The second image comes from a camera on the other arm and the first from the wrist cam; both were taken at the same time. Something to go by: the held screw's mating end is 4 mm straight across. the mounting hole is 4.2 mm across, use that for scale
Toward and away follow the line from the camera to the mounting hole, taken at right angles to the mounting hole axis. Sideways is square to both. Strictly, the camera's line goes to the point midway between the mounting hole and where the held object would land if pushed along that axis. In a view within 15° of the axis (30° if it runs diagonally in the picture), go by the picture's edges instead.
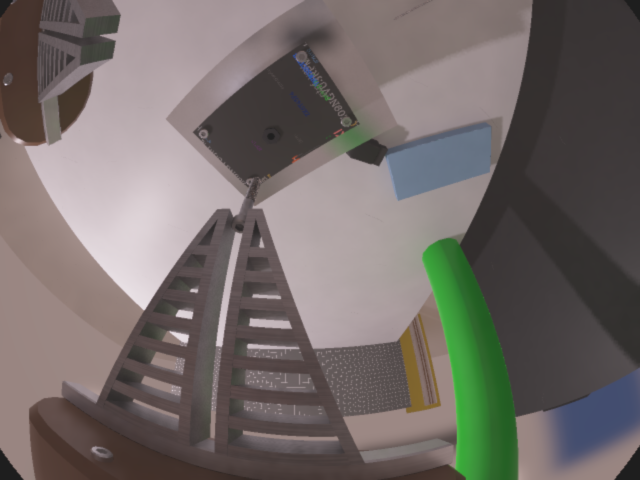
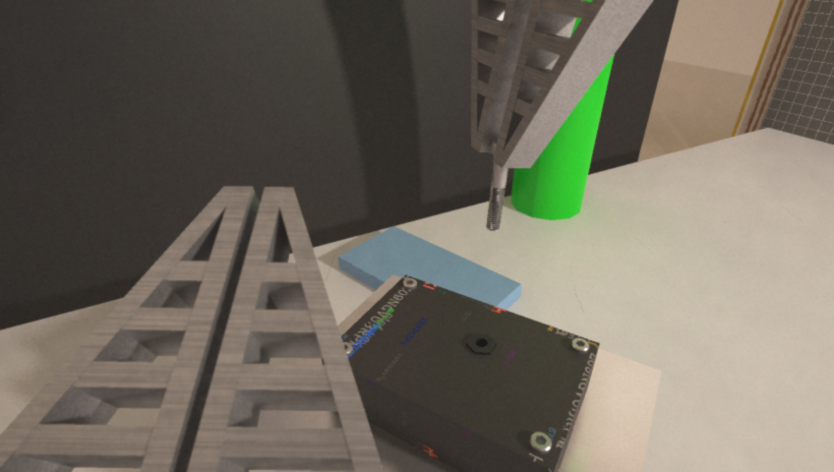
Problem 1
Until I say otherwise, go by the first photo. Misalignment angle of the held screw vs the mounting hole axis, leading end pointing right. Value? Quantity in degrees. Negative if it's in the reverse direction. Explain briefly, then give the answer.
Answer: Leading end at (256, 180)
20 mm back along its center line: (244, 214)
If it were straight, that would be at (246, 214)
The difference has a component of 2.1 px left
At about 2.99 px/mm, that's 2.1 / 2.99 = 0.7 mm
Its tail end leans asin(0.7 / 20) = 2° that way, so its leading end points right
So: 2
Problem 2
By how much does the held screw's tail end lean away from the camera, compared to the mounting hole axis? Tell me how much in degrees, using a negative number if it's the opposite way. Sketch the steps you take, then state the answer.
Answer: If it were straight, the held screw would be seen about 34° from end-on
It's seen about 36° from end-on
Its tail end leans 36 - 34 = 2° farther from the camera, so its leading end points closer to the camera
So: 2
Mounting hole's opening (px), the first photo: (270, 136)
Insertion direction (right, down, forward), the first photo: [-0.04, -0.71, 0.70]
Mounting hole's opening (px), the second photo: (481, 342)
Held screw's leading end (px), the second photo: (492, 227)
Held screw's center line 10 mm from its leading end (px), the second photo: (496, 197)
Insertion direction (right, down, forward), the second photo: [0.01, 0.85, 0.52]
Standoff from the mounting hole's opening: 44.9 mm
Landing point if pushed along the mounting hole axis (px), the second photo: (482, 341)
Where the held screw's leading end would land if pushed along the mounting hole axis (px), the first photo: (271, 137)
